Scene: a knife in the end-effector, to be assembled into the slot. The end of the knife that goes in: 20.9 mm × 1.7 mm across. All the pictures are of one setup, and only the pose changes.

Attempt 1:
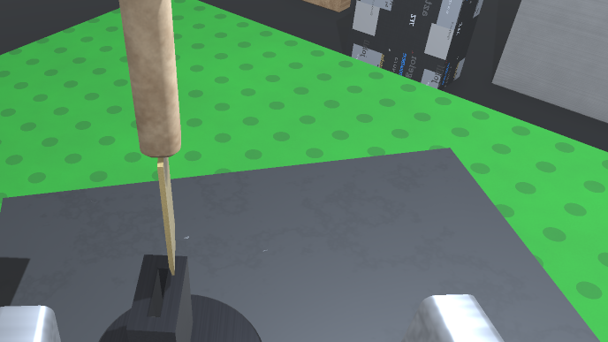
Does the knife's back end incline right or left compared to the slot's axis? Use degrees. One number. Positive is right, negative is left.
0.0

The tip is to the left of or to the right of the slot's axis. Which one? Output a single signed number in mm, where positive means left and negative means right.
-7

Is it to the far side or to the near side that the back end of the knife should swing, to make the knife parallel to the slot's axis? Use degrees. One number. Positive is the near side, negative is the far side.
0.0

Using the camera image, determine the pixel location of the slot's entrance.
[158, 290]

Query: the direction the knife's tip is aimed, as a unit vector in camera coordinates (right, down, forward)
[0.04, 0.70, 0.71]

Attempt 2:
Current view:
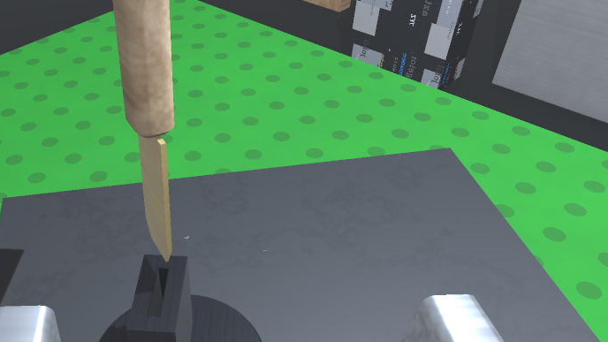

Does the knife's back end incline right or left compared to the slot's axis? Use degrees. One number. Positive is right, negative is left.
2.2

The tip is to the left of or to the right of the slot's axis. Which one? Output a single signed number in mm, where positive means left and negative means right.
-2

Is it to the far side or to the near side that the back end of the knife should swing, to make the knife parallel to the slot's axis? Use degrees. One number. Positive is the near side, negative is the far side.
1.6

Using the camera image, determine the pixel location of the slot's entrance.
[158, 290]

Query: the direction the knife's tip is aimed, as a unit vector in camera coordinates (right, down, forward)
[0.01, 0.73, 0.69]

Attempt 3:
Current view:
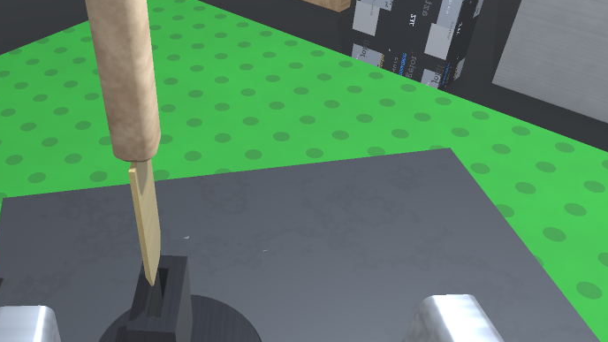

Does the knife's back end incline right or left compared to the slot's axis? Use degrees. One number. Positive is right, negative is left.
0.0

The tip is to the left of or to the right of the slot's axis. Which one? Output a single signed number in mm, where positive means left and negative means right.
0

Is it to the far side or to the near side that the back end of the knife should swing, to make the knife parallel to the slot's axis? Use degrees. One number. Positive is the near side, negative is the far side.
0.0

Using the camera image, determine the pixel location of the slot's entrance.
[158, 290]

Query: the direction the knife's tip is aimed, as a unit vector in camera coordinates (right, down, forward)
[0.04, 0.70, 0.71]

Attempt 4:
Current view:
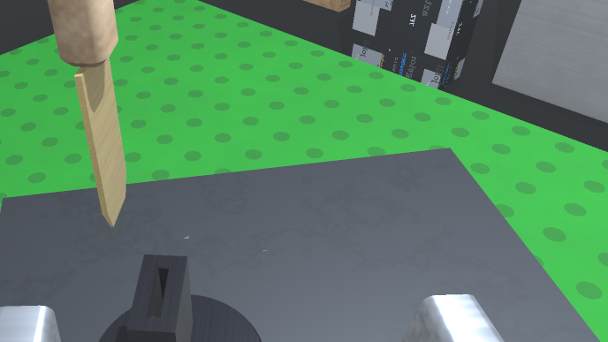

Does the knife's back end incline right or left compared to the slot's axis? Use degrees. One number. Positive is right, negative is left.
0.7

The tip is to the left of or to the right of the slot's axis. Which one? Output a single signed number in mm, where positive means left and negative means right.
9

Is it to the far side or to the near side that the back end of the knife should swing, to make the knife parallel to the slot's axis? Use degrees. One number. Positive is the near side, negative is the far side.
-0.2

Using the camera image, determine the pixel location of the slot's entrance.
[158, 290]

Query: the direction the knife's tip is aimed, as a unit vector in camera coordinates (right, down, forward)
[0.03, 0.70, 0.71]

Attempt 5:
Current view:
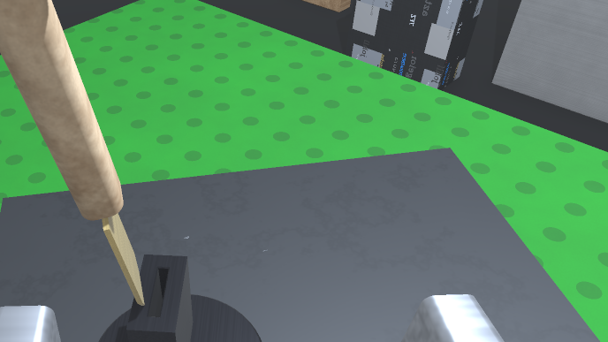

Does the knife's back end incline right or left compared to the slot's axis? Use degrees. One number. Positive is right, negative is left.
-6.9

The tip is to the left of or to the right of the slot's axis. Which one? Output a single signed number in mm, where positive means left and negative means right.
6

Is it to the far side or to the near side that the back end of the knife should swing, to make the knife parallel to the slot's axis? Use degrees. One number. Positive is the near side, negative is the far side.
-9.9

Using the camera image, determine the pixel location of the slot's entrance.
[158, 290]

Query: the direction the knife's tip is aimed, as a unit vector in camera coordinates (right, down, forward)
[0.13, 0.55, 0.83]

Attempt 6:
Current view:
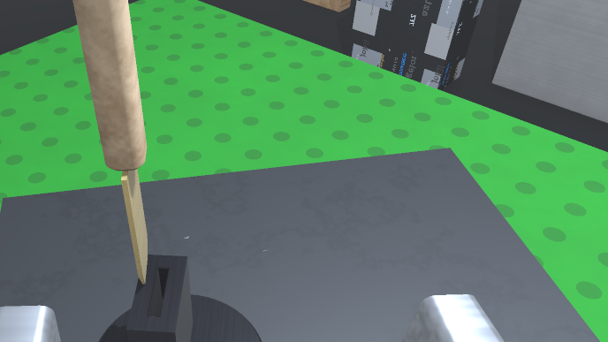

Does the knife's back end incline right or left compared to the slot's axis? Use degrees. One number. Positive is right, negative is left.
0.0

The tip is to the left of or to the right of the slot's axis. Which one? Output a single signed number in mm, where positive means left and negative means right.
4

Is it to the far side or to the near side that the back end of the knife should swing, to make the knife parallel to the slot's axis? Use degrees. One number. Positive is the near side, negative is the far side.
0.0

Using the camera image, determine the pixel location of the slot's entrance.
[158, 290]

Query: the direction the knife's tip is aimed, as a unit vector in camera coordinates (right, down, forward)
[0.04, 0.70, 0.71]

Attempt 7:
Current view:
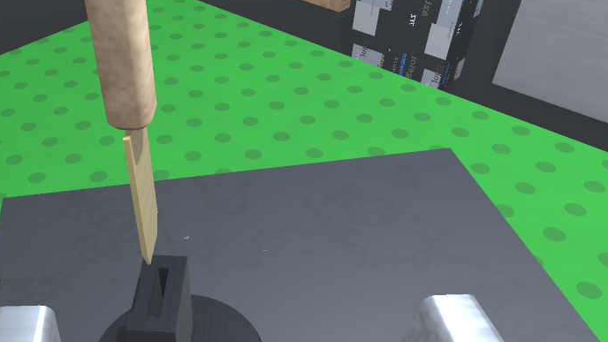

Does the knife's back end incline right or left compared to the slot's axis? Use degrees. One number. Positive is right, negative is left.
-0.1

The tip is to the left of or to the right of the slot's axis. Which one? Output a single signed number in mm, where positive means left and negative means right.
0

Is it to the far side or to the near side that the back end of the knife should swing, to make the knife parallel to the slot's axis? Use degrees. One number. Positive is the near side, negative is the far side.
0.2

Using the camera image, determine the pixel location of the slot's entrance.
[158, 290]

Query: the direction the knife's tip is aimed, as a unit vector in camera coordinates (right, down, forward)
[0.04, 0.70, 0.71]

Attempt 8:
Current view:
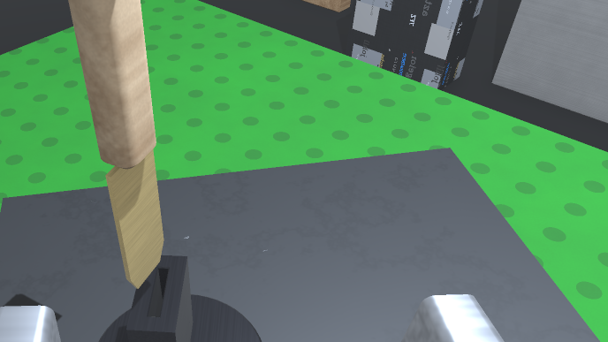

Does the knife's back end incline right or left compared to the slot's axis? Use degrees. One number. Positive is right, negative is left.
0.1

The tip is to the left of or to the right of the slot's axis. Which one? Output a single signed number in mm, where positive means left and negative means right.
3

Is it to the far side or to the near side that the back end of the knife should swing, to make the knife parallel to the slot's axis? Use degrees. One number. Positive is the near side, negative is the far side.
-0.9

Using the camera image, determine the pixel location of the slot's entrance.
[158, 290]

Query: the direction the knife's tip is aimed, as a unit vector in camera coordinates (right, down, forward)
[0.04, 0.69, 0.72]
